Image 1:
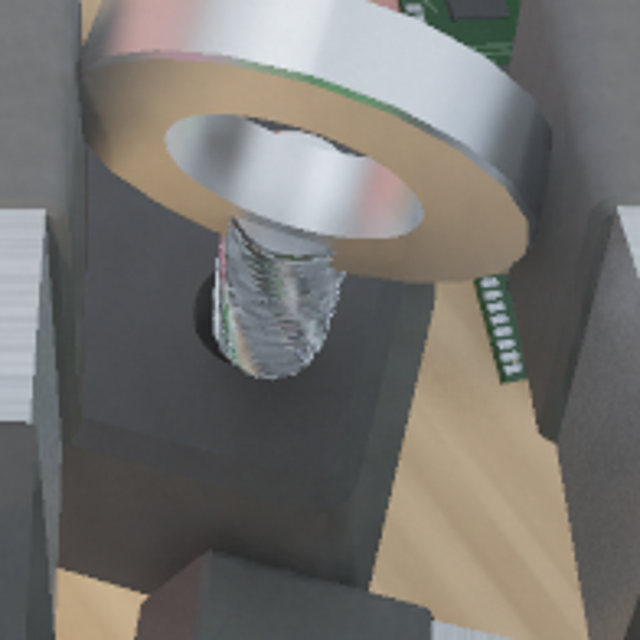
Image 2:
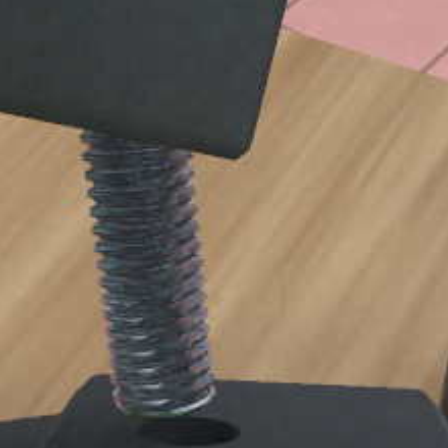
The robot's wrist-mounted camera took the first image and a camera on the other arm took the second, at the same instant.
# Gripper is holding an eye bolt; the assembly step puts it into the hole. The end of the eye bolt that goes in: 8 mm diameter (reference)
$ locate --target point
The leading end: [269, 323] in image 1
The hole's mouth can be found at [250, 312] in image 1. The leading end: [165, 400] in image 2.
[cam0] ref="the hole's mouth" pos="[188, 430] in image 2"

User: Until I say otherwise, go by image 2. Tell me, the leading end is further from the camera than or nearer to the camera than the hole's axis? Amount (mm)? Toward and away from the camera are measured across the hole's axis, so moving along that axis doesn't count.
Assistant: Nearer, 1.9 mm
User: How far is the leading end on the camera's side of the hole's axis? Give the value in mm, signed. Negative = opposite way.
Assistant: 1.9
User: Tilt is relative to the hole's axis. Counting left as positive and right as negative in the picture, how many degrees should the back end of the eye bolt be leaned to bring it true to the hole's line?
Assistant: -8°
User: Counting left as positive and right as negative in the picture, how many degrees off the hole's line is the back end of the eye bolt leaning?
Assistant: 8°
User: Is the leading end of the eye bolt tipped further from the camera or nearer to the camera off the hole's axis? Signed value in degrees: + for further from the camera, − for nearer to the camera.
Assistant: 7
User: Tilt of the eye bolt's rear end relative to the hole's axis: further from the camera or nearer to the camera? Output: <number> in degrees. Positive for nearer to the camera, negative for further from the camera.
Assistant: 7
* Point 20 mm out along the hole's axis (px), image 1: [232, 170]
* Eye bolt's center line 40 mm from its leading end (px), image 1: [312, 91]
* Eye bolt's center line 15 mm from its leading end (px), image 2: [143, 206]
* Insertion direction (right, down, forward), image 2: [-0.02, 0.95, 0.31]
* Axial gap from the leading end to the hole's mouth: 2.9 mm
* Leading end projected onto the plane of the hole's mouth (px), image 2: [164, 436]
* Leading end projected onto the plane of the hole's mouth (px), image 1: [271, 342]
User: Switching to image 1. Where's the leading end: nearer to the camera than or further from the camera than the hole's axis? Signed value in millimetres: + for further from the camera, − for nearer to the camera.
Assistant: -2.4
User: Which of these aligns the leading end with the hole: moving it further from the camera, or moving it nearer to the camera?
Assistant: Further
